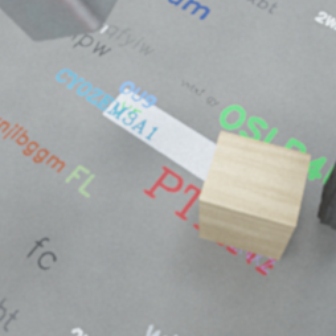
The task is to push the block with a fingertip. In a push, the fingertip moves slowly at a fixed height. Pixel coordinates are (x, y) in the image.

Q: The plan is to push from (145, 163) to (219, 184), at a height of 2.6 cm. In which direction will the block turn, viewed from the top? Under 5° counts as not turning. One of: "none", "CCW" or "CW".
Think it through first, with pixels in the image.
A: In the image, it goes mostly right.
The center of mass is at (251, 198). Projected to the push's height, it's at (252, 194).
The push's line passes through the center of mass.
Pushing right, through the center of mass, slides it with almost no turn.
Answer: none
